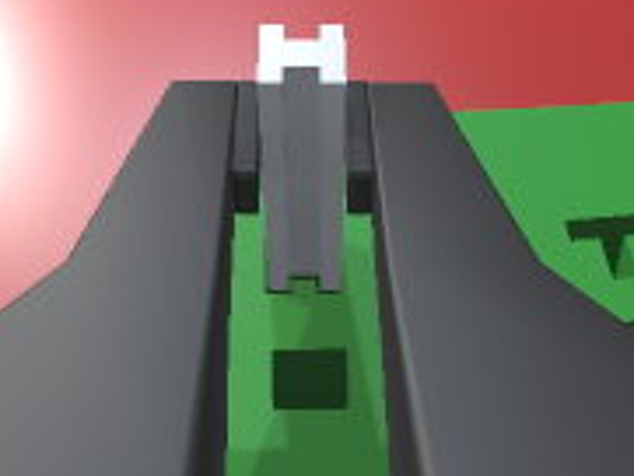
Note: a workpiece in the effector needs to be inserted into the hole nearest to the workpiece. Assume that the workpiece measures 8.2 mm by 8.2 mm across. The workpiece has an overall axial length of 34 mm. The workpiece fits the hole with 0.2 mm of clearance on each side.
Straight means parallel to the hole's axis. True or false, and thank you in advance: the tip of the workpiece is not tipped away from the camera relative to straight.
False
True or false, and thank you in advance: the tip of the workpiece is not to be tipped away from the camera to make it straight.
True
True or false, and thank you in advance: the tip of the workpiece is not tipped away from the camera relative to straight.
False
